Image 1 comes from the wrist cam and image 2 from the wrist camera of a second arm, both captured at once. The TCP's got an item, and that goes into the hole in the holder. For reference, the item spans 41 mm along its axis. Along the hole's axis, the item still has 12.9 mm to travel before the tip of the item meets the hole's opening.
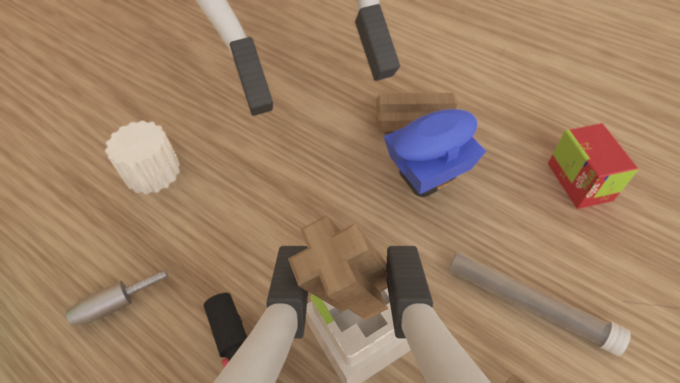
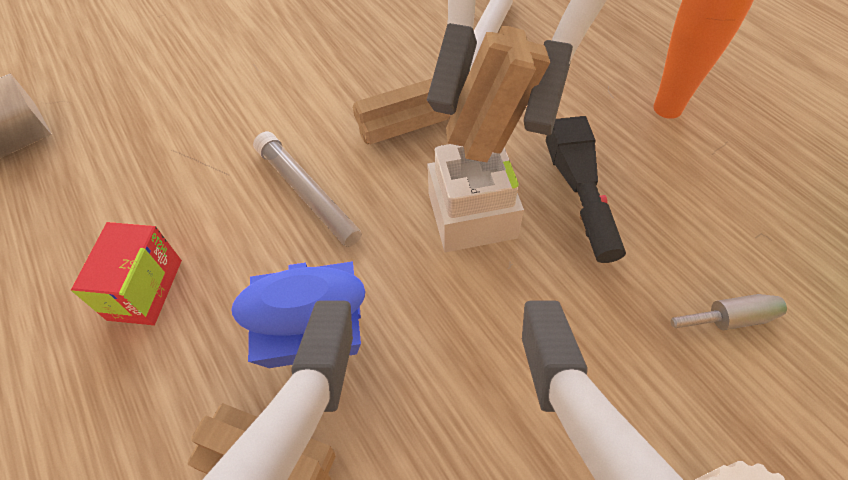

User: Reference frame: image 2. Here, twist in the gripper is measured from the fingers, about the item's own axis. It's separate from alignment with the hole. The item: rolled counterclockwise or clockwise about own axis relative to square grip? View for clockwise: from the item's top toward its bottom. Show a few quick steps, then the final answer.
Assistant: Across its bottom, its midline runs from (449, 138) to (495, 147)
Square in the fingers, that would run from (450, 132) to (494, 154)
So it's rolled about 23° counterclockwise
So: Counterclockwise

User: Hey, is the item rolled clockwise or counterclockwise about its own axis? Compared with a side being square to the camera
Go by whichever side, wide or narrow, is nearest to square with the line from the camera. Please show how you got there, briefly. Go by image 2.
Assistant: Across its bottom, its midline runs from (449, 138) to (495, 147)
Square to the camera, that would run from (450, 132) to (494, 153)
So it's rolled about 22° counterclockwise
So: Counterclockwise

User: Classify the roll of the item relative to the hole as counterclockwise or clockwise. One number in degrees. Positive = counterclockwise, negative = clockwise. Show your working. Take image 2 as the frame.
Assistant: Across its bottom, its midline runs from (449, 138) to (495, 147)
Matched to the hole, that would run from (449, 141) to (494, 144)
So it's rolled about 10° clockwise
So: -10

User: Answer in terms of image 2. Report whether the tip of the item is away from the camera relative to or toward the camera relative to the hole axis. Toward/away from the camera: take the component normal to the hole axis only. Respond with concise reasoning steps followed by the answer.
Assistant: Image 2: bottom at (472, 143), hole at (475, 165)
Image 1: bottom at (365, 287), hole at (360, 305)
Let g be the gap along the axis, d the offset away from image 2's camera, and s the offset to the right in image 2
s ≈ -1.8 mm
In image 2 it looks 7.9 mm out along the axis: 0.65 g + 0.76 d = 7.9
In image 1 it looks 5.9 mm out along the axis: 0.38 g - 0.89 d - 0.26 s = 5.9
Solving: g = 12.9 mm, d = -0.6 mm
So: Toward

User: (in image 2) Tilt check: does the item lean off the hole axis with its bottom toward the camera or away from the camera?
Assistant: Toward

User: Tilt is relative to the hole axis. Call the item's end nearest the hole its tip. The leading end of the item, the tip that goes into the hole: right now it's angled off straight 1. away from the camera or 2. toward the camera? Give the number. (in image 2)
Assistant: 2
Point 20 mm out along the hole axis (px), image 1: (360, 281)
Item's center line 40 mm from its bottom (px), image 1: (326, 253)
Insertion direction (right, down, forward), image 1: [0.03, 0.59, 0.81]
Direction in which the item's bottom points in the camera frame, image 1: [0.29, 0.39, 0.87]
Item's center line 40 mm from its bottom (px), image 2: (518, 46)
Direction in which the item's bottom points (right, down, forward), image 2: [-0.29, 0.60, 0.74]
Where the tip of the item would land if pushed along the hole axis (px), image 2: (470, 167)
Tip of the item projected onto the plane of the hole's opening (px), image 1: (364, 302)
